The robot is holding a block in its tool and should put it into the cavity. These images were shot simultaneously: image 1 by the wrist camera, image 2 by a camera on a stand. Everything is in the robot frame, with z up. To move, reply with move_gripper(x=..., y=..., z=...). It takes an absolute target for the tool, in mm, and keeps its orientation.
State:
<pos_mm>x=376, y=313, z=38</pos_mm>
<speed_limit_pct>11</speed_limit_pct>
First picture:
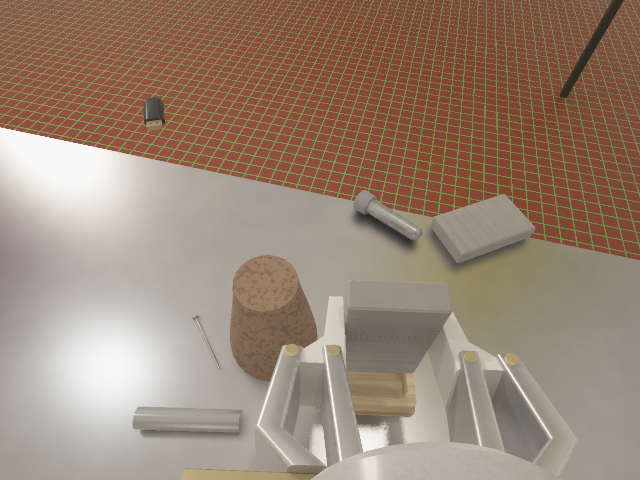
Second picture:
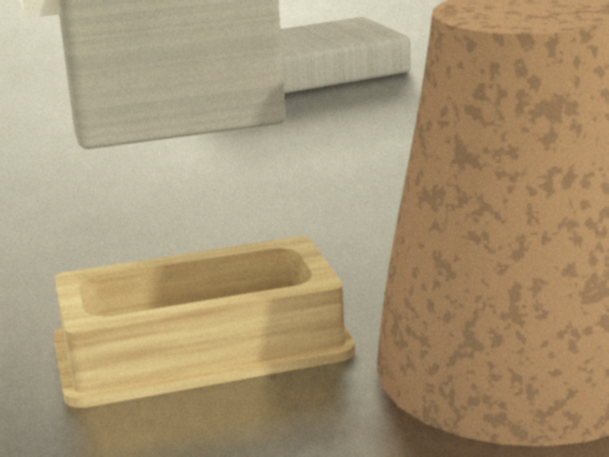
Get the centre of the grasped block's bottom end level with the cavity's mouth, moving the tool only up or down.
move_gripper(x=376, y=313, z=5)
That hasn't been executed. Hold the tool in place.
move_gripper(x=376, y=313, z=38)
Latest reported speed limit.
11%
